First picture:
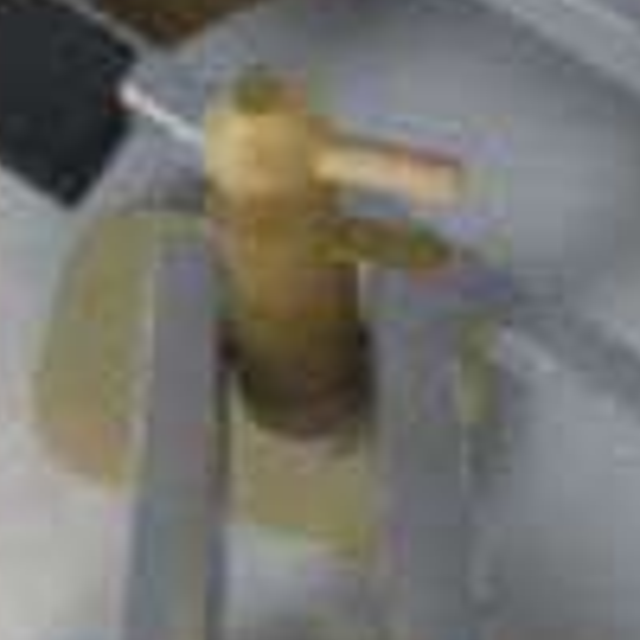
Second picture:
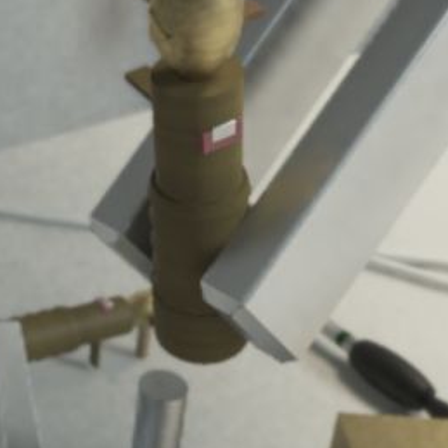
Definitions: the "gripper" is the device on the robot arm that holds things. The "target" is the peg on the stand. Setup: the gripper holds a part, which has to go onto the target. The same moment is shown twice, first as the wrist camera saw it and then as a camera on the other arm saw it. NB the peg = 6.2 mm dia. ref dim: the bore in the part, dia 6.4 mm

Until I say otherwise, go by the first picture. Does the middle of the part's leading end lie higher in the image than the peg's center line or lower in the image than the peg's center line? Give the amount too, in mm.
lower, 2 mm
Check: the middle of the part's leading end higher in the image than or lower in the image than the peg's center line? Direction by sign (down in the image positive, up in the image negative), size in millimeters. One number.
2
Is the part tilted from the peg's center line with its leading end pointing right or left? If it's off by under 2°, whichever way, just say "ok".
right
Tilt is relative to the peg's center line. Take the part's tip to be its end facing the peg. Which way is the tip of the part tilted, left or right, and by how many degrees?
Right, 3.4 degrees
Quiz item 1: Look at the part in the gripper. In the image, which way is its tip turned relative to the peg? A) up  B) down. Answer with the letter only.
B
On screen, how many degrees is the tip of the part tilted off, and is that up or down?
13.9°, down
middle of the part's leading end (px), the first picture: (303, 377)
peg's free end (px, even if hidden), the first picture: (342, 372)
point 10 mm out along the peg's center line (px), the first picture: (344, 358)
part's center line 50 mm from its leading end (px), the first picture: (258, 96)
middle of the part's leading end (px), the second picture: (201, 330)
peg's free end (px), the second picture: (163, 385)
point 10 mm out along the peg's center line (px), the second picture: (171, 320)
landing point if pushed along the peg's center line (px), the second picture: (192, 394)
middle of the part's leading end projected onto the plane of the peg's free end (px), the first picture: (303, 390)
